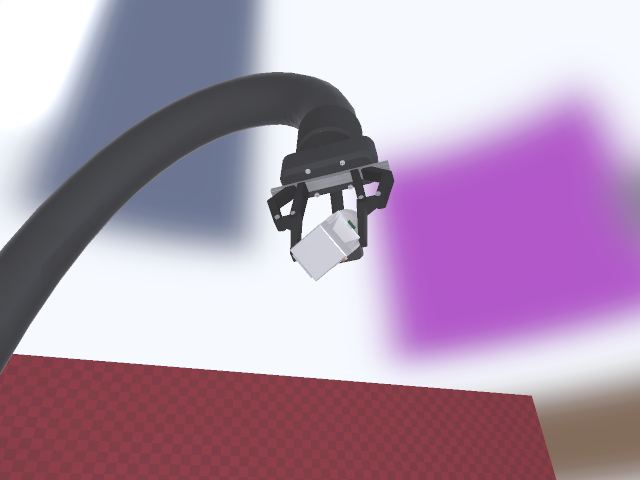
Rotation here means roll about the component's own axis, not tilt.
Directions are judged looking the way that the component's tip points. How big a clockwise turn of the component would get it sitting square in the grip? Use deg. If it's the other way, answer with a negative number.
-28

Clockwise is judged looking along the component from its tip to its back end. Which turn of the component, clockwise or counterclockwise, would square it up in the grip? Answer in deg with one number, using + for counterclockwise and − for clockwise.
-28
